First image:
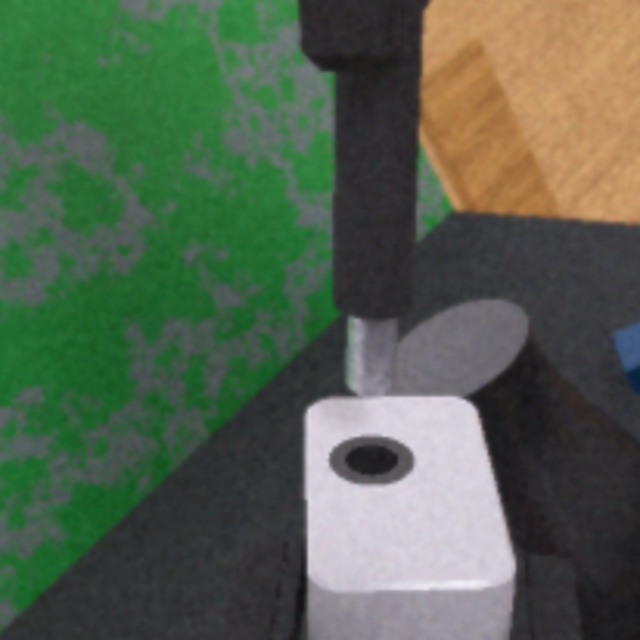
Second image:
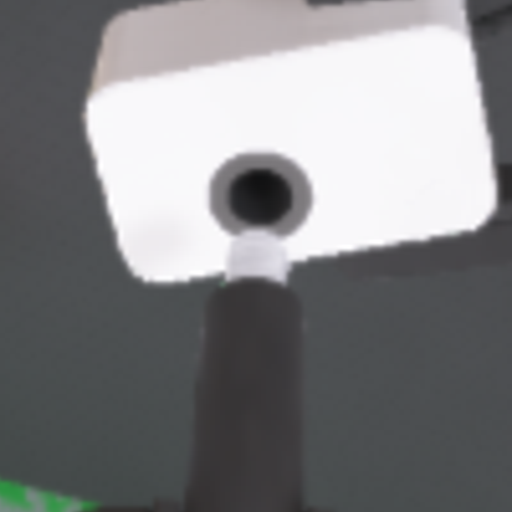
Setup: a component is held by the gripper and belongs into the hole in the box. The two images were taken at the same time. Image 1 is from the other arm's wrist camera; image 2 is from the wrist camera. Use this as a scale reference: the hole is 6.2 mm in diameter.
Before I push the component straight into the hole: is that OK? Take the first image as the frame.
Yes. It's lined up and straight, so guide it straight in.
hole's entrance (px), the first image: (371, 460)
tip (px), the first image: (371, 389)
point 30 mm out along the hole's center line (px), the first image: (376, 220)
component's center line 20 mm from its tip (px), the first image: (374, 224)
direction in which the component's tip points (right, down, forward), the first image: [-0.03, 0.90, 0.44]
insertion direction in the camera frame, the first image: [-0.03, 0.90, 0.44]
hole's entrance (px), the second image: (260, 197)
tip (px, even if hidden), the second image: (257, 252)
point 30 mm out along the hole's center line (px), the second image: (250, 383)
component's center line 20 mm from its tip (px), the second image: (250, 382)
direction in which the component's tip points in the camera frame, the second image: [0.03, -0.46, 0.89]
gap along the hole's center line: 9.5 mm
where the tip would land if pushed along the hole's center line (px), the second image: (260, 199)
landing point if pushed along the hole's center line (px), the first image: (369, 459)
